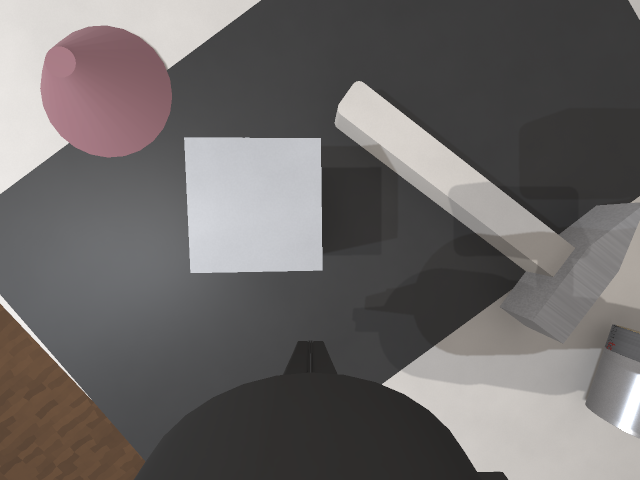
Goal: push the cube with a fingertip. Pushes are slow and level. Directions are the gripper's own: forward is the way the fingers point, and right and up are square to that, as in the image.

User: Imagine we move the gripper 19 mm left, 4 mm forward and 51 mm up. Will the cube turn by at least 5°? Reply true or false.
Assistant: false
